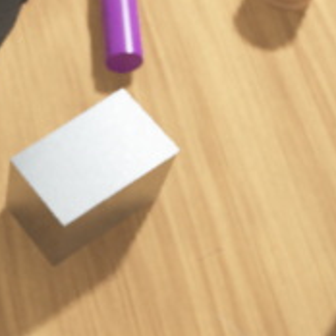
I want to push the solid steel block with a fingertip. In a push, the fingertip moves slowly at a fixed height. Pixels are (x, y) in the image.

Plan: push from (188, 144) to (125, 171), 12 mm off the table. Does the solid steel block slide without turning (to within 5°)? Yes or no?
Yes

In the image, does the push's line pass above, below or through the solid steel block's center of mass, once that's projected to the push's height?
Through it

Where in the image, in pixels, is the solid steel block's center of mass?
(87, 179)

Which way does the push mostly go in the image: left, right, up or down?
left
